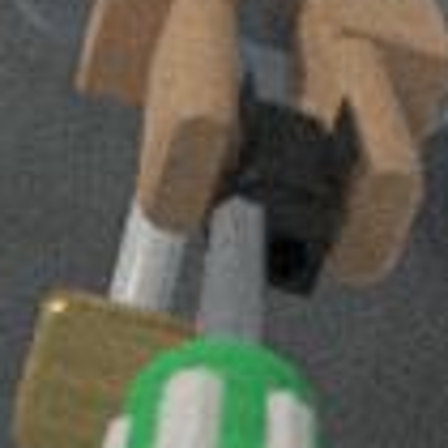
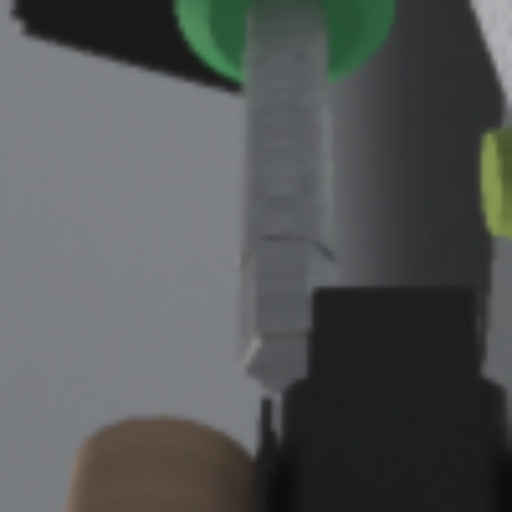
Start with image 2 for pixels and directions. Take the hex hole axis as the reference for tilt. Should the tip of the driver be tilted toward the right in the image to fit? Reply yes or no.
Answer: no
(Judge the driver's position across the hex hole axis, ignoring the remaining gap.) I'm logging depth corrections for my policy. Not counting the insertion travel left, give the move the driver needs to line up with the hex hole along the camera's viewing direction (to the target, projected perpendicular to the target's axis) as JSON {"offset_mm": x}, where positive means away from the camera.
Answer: {"offset_mm": -4}
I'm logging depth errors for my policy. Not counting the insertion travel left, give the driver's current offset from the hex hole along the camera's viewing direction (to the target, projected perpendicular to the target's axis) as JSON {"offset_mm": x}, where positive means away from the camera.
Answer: {"offset_mm": 4}
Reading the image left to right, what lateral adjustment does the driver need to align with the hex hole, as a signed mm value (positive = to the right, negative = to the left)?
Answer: +7 mm
